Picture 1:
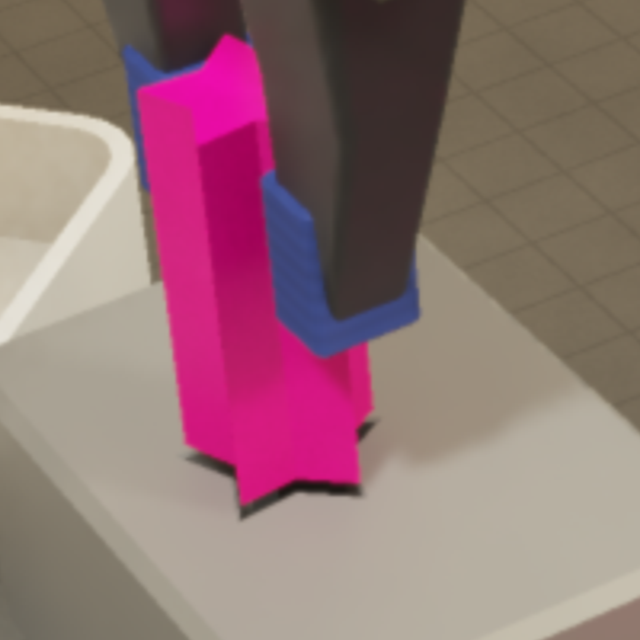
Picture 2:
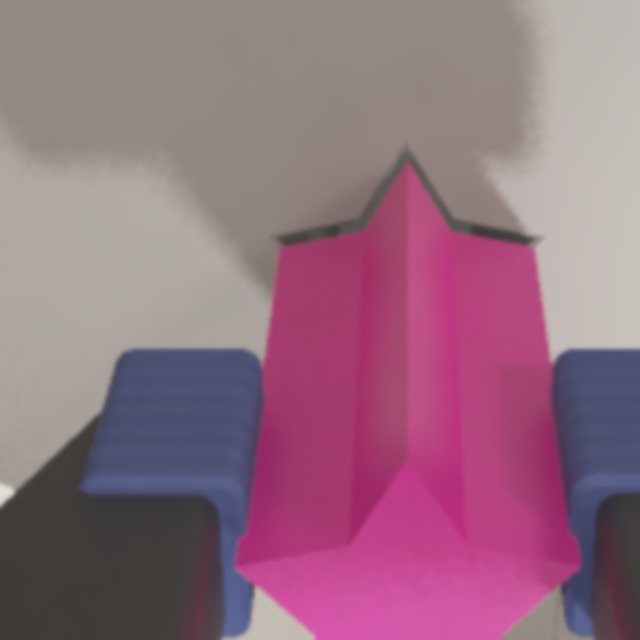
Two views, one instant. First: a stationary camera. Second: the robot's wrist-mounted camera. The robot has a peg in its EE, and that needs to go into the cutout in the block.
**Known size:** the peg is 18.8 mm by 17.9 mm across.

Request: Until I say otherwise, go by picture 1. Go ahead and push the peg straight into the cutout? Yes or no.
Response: Yes. It's lined up and straight, so slide it straight in.
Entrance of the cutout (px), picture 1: (285, 456)
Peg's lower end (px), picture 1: (285, 445)
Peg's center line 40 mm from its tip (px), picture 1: (245, 93)
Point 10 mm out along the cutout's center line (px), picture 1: (276, 373)
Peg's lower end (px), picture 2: (407, 286)
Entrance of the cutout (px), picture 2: (406, 277)
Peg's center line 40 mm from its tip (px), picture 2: (408, 607)
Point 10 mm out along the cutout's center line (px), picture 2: (406, 340)
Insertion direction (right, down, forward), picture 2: [-0.02, -0.51, 0.86]
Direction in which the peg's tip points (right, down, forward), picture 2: [-0.02, -0.51, 0.86]
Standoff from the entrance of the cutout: 1.4 mm
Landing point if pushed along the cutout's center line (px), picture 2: (407, 277)
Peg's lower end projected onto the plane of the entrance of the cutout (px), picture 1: (286, 456)
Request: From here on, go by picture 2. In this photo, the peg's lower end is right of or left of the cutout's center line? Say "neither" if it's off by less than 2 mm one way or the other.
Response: neither
